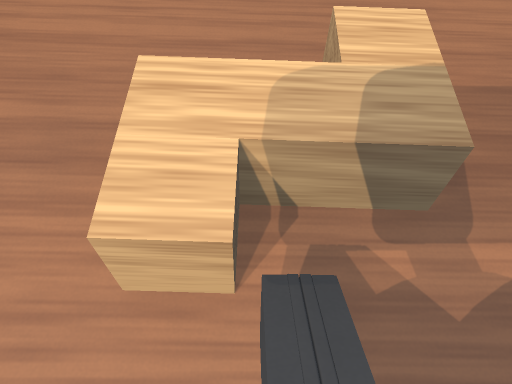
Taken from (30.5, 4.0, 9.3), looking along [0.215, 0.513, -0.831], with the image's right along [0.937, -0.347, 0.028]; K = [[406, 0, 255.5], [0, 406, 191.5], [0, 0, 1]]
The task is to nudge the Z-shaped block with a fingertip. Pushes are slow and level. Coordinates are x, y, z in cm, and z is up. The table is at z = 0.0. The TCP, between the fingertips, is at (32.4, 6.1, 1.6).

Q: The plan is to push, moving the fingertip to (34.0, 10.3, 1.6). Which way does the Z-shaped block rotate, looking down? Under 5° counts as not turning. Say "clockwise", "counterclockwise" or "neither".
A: neither
